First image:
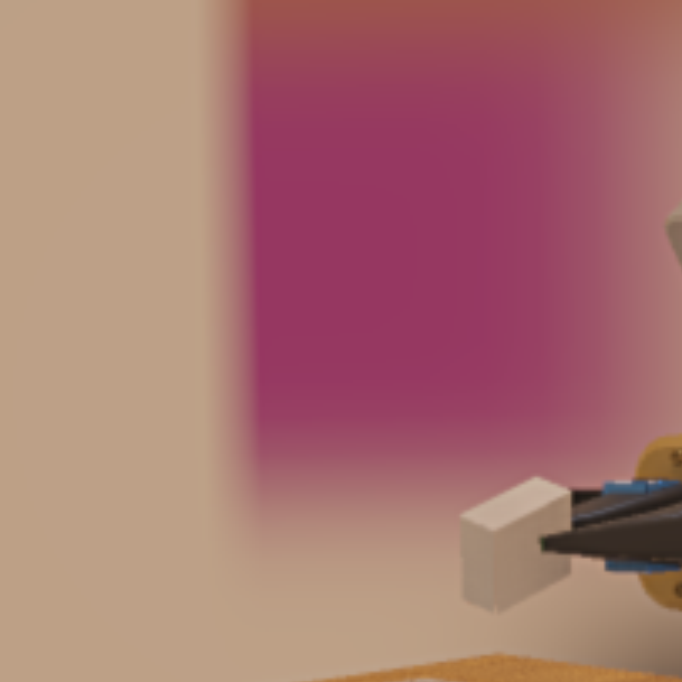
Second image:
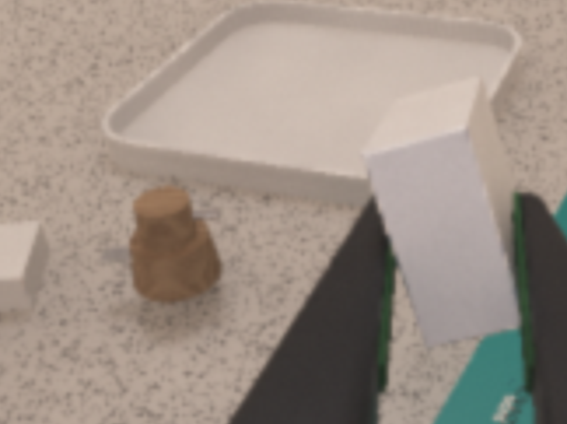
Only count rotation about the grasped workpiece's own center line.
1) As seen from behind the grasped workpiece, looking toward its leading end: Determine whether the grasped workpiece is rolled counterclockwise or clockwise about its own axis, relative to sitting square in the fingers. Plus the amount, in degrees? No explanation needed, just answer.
Counterclockwise, 16.6°
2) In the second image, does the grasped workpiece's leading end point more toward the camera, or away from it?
Away
